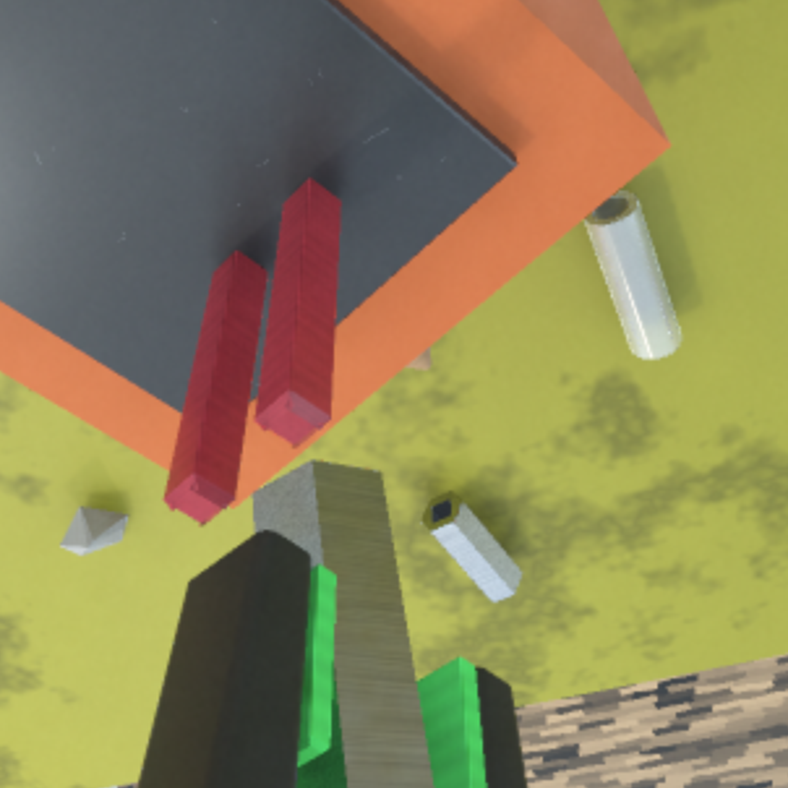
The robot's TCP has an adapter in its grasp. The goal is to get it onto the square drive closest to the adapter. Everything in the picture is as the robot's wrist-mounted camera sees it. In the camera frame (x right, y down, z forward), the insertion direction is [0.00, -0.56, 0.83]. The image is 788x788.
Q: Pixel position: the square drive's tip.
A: (291, 427)
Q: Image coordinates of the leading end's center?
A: (321, 501)
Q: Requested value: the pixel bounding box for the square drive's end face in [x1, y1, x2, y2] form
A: [258, 402, 325, 451]
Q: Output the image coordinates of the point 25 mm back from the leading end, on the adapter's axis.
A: (348, 745)
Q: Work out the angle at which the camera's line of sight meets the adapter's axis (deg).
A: 56 degrees
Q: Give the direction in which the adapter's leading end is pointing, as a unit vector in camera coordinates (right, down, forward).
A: [-0.13, -0.67, 0.73]
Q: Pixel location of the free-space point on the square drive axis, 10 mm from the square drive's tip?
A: (285, 495)
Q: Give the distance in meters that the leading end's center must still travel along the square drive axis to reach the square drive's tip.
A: 0.0097 m
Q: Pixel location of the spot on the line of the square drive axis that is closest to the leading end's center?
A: (286, 493)
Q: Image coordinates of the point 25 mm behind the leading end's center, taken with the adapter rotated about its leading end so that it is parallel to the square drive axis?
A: (309, 726)
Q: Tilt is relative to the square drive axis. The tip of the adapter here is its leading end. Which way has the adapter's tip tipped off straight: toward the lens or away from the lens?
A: Toward the lens, by 8°.
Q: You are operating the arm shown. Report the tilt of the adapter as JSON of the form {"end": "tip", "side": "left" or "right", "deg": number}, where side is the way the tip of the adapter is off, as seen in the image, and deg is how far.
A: {"end": "tip", "side": "left", "deg": 8}
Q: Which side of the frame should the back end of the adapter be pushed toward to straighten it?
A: Left
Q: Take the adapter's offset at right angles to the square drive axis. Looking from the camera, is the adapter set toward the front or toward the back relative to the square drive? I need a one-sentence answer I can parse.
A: It is set toward the back.
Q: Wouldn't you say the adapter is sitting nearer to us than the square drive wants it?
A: No
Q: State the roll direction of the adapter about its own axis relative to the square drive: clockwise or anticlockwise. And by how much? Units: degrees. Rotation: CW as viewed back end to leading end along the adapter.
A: anticlockwise, 18 degrees
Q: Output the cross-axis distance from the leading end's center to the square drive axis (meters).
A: 0.0038 m
